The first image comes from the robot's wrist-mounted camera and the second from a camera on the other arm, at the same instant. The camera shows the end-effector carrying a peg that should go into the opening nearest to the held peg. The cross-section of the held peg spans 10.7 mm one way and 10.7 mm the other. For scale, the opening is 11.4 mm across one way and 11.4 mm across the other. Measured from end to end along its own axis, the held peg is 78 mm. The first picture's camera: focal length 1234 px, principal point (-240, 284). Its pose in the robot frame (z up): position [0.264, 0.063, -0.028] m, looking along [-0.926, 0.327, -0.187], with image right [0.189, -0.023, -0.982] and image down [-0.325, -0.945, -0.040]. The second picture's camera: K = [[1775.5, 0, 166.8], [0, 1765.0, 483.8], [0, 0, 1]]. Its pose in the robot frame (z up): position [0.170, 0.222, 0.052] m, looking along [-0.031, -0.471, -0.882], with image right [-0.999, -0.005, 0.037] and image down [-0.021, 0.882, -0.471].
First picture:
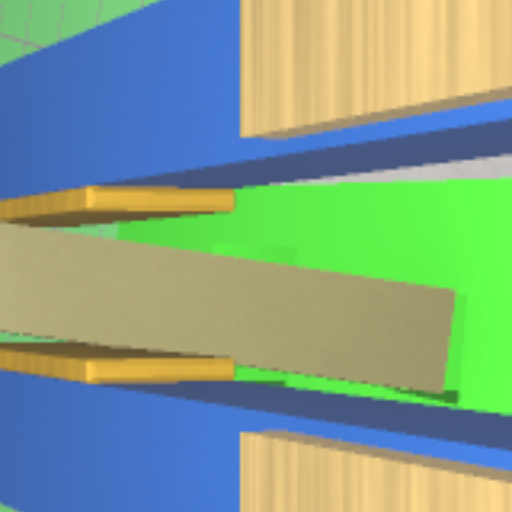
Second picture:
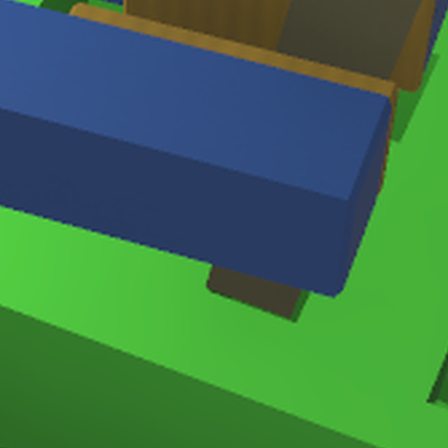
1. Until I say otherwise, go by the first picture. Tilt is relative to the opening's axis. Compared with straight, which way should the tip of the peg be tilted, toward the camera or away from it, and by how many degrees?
Away from the camera, 7°
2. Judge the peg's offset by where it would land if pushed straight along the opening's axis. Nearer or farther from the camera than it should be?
nearer
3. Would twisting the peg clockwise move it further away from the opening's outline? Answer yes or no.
No
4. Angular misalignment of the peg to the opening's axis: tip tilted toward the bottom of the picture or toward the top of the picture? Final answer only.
down
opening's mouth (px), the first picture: (423, 344)
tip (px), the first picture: (418, 340)
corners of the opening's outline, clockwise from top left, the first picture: (391, 288), (467, 295), (458, 405), (383, 389)
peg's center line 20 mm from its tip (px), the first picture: (237, 313)
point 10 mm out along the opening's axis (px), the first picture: (340, 341)
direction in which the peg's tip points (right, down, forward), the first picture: [0.99, 0.14, 0.07]
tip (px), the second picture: (262, 265)
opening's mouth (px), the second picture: (268, 271)
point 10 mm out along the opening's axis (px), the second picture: (276, 221)
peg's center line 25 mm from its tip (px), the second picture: (300, 157)
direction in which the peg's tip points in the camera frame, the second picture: [-0.11, 0.34, 0.93]
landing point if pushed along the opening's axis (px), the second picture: (261, 271)
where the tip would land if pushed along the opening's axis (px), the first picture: (428, 340)
